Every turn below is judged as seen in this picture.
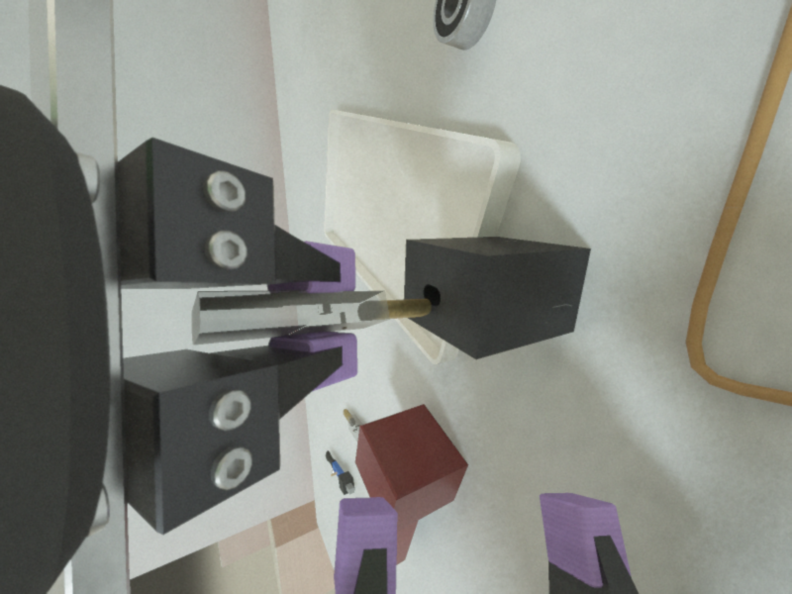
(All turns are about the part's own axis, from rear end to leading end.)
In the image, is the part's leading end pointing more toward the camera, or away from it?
away
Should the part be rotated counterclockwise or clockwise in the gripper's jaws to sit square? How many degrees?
clockwise, 14 deg
